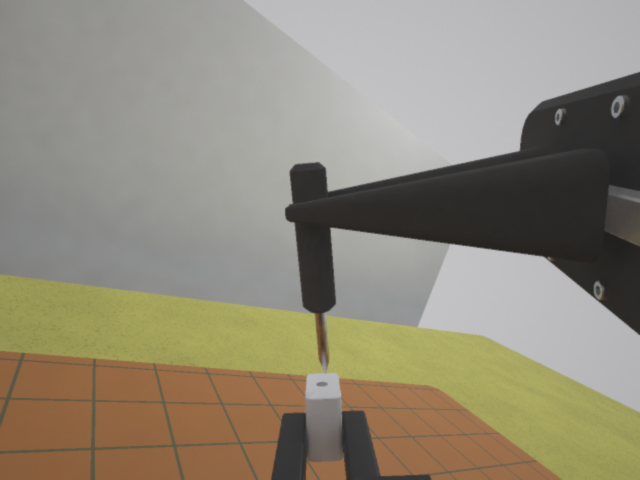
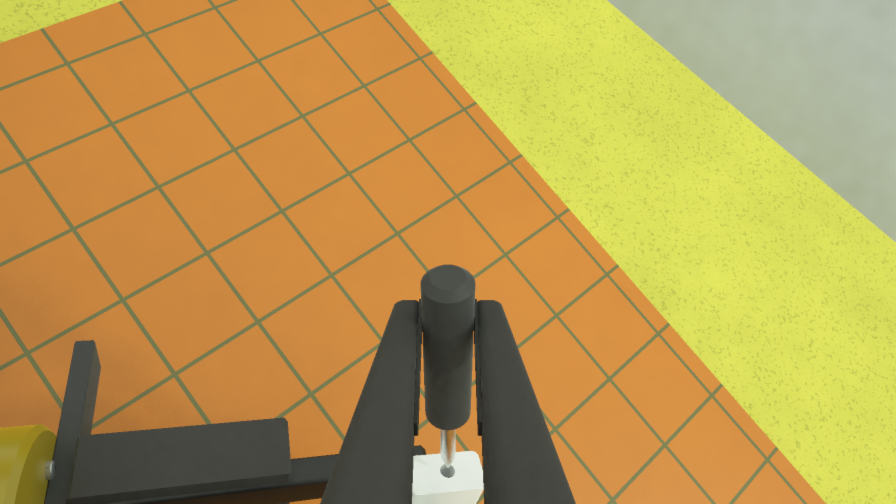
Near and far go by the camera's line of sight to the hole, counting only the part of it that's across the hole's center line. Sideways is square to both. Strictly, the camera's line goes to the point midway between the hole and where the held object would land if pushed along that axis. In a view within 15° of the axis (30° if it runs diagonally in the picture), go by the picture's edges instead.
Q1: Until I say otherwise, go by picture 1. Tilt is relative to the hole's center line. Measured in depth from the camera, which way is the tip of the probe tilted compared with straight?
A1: Away from the camera

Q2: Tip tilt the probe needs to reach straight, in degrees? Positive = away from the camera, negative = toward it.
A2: -13.0°

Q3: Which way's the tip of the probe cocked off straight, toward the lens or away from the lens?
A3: Away

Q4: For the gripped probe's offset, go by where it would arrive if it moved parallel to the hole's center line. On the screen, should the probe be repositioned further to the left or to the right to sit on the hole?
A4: It should be repositioned further to the left.

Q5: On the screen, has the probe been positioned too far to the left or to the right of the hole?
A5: It has been positioned too far to the right.

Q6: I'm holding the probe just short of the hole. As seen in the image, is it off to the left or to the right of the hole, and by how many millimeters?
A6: To the right, 1 mm

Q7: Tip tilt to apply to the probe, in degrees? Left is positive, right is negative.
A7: +2.8°

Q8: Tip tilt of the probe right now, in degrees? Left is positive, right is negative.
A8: -2.8°

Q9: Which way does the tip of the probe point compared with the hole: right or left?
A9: Right

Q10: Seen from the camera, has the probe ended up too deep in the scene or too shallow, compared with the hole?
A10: Too shallow
